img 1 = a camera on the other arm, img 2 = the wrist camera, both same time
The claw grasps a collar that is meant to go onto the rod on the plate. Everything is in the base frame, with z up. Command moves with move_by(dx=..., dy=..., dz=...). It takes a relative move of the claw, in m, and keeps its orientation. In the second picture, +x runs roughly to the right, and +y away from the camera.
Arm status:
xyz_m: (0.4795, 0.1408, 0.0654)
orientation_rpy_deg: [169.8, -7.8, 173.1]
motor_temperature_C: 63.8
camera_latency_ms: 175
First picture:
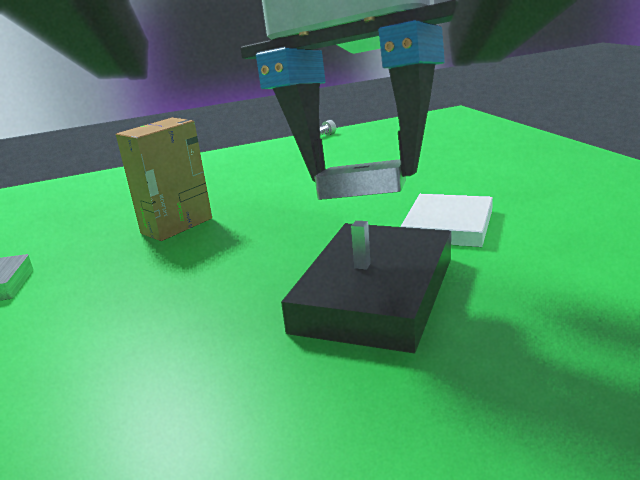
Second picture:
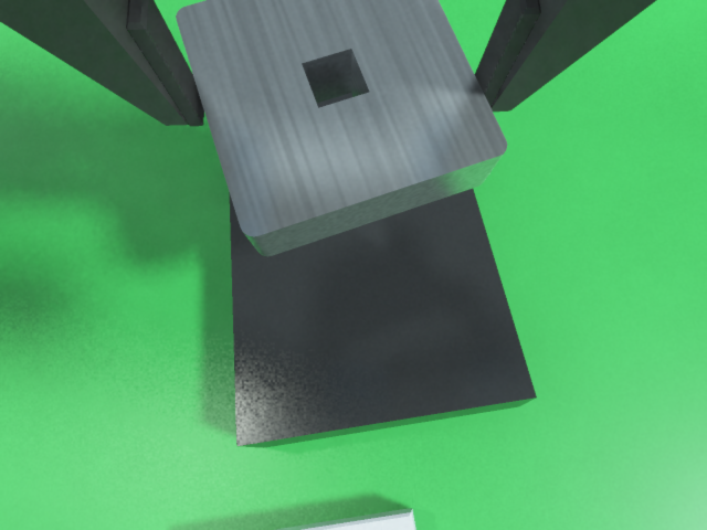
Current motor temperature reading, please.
63.8 C
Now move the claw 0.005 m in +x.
move_by(dx=0.0050, dy=0.0000, dz=0.0000)
